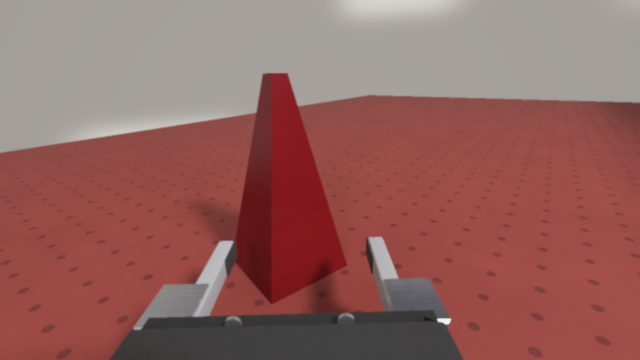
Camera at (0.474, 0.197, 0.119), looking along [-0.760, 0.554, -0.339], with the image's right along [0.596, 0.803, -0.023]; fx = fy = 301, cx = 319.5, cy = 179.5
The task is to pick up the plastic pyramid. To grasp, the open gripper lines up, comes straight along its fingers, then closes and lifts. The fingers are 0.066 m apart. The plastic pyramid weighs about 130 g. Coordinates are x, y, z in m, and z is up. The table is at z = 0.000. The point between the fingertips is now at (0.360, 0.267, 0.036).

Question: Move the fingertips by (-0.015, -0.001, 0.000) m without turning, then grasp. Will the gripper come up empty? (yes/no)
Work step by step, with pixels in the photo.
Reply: Open fingertips: (224, 236) and (345, 232)
Their height above the table: 0.036 m
Way in: clear.
The fingers overlap it by 0.004 m from their tips.
They meet a corner or a slope.
That's too steep for friction to hold.
Answer: yes

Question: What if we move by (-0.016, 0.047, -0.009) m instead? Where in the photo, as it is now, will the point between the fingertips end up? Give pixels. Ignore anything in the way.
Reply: (349, 223)

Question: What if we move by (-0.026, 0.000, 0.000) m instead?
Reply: (276, 227)
